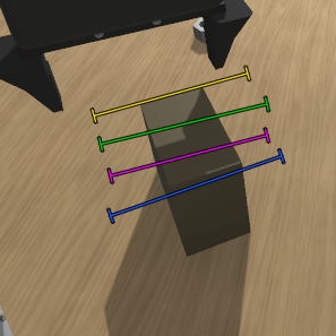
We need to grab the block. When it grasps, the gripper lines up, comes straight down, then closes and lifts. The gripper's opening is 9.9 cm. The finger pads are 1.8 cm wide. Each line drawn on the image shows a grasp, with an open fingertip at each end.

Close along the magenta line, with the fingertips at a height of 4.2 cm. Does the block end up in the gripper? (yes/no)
yes
